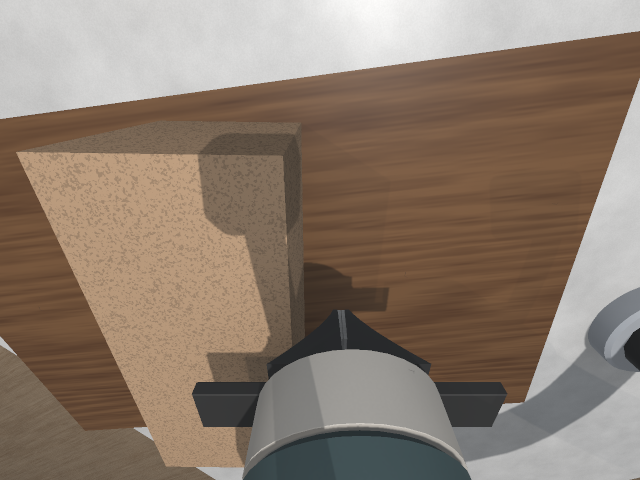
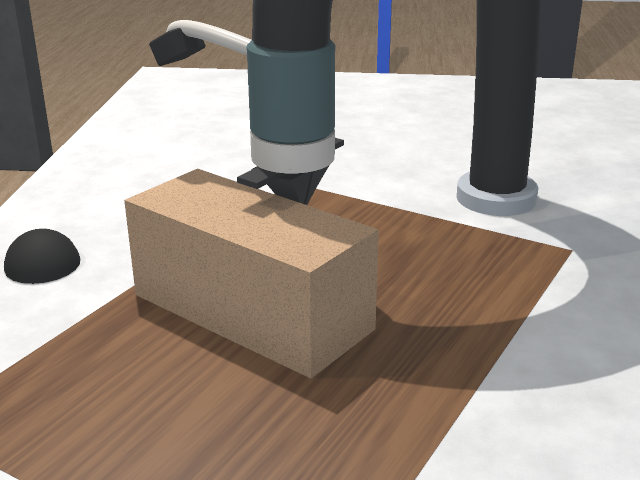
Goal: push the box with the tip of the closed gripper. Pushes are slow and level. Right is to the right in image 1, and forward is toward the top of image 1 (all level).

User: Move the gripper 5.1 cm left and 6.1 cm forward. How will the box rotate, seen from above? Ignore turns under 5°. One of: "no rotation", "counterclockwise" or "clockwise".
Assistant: counterclockwise

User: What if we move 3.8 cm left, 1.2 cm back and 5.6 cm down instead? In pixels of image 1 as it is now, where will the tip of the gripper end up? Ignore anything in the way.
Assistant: (285, 279)

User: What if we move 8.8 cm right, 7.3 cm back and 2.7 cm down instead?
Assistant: (449, 366)
